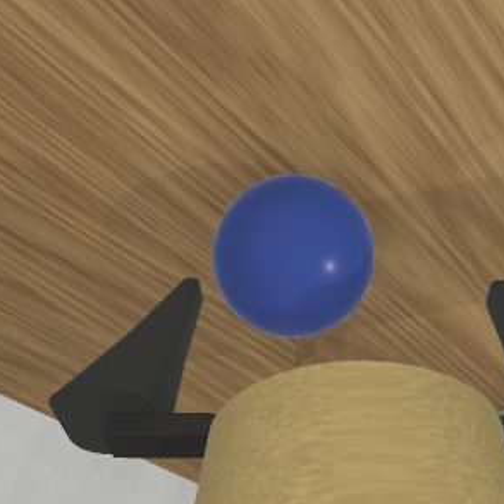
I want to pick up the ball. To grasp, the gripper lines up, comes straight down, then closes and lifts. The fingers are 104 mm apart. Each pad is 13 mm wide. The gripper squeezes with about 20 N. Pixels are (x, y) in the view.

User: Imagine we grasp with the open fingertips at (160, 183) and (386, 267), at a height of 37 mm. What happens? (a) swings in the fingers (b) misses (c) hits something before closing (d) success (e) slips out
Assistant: d
